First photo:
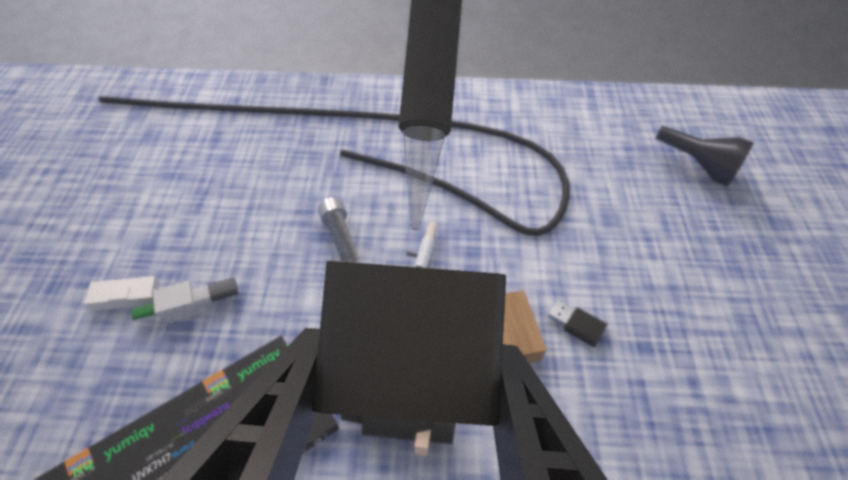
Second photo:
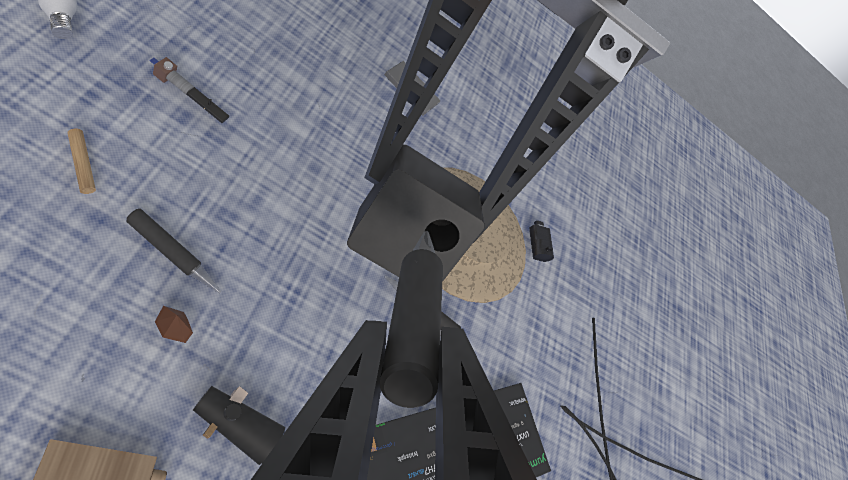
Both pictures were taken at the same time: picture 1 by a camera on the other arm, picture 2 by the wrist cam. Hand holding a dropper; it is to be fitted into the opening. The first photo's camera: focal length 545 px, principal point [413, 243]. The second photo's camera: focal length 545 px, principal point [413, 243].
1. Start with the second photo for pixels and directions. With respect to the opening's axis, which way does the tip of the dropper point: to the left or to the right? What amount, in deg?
1 degree right
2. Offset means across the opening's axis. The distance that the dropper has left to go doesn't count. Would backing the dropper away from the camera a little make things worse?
No
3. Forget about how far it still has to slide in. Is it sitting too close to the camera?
Yes
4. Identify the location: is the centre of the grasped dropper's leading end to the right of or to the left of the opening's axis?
Left
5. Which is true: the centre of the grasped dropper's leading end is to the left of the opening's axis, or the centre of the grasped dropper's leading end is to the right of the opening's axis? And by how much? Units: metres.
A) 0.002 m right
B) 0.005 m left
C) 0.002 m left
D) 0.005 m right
B
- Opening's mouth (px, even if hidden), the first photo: [380, 269]
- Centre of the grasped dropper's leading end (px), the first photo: [415, 229]
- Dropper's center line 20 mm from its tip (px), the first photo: [423, 137]
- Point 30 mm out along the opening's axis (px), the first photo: [391, 130]
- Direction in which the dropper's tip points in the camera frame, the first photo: [-0.09, 0.99, -0.14]
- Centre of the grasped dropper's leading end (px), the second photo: [426, 233]
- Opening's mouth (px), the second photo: [441, 235]
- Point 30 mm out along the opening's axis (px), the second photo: [441, 282]
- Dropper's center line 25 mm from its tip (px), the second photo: [421, 273]
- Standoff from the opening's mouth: 0.009 m
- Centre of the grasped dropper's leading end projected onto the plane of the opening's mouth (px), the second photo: [426, 222]
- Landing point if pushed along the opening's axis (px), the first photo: [412, 271]
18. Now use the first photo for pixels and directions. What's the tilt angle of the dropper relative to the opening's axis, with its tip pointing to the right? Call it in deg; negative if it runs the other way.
-1
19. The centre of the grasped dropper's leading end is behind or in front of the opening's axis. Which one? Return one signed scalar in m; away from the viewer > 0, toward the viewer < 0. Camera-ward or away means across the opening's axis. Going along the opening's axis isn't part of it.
-0.002
